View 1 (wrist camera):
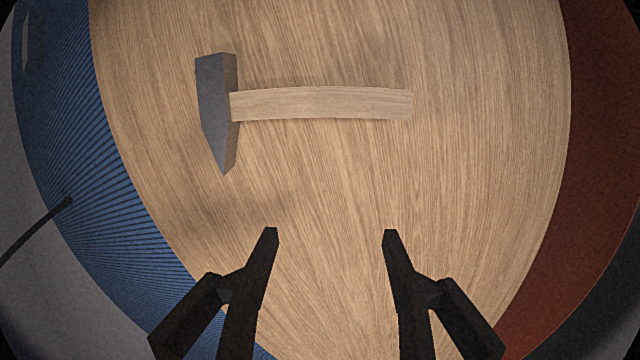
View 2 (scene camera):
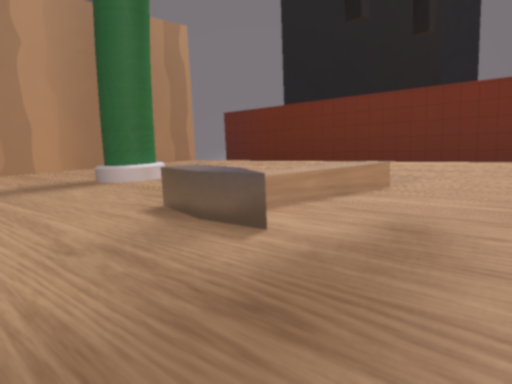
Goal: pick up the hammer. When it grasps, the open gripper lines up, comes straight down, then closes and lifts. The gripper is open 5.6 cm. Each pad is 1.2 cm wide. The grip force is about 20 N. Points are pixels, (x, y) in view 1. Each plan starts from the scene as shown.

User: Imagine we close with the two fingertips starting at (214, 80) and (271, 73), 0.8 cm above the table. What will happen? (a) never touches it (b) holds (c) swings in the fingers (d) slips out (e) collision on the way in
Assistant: e

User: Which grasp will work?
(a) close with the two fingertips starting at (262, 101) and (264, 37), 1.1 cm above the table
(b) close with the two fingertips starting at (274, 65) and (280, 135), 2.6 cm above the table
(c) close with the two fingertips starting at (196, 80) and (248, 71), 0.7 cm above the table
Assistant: (c)

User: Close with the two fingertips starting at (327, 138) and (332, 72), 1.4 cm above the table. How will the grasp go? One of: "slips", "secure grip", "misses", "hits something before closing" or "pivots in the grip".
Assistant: pivots in the grip

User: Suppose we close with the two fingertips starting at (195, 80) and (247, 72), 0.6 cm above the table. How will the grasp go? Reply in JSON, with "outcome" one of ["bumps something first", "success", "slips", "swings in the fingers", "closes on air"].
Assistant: {"outcome": "success"}

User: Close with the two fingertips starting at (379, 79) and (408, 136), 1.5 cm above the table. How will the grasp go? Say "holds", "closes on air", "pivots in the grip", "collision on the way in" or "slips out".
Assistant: pivots in the grip

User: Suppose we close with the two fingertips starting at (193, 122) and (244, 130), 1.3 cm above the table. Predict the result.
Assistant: It's held firmly, and lifts cleanly.
